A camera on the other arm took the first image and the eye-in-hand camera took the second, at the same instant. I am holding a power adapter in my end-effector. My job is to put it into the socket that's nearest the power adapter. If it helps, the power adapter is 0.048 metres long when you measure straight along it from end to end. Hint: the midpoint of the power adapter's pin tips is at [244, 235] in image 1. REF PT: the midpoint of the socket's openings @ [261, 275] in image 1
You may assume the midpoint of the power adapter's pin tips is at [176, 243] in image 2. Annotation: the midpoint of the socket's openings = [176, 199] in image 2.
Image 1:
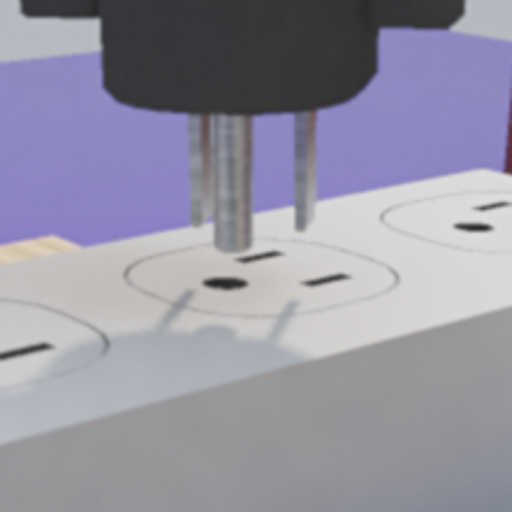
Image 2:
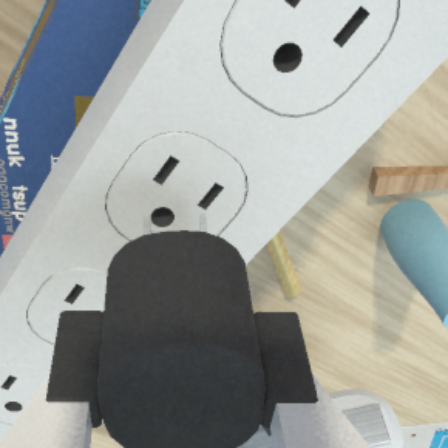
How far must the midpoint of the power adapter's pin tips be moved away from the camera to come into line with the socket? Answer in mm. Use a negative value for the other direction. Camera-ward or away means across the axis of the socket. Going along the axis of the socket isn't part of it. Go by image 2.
-7.5

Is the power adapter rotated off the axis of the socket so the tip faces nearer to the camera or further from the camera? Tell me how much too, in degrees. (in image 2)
1° nearer

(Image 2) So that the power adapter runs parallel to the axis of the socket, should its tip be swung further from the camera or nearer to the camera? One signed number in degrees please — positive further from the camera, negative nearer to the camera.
1

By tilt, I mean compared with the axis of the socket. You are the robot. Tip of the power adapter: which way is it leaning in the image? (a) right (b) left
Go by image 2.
a

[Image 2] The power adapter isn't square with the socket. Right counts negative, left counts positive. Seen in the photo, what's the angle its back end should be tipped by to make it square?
-2°

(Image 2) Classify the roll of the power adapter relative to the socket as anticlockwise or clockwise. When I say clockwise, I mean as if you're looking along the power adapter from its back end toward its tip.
Anticlockwise

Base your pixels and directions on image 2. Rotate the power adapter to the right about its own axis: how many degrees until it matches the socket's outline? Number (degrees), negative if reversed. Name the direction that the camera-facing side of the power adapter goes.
37
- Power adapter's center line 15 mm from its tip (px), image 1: [243, 105]
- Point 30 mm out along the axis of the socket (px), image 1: [269, 21]
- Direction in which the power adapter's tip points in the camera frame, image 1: [0.02, 0.89, 0.46]
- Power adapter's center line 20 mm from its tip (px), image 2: [178, 301]
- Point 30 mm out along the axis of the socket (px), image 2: [184, 283]
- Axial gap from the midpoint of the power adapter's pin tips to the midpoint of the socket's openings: 6.9 mm
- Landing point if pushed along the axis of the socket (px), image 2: [174, 226]
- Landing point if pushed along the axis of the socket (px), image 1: [242, 291]

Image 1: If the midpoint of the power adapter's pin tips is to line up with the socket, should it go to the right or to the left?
Right

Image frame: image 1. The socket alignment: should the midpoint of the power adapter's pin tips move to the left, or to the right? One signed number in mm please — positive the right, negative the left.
2.2
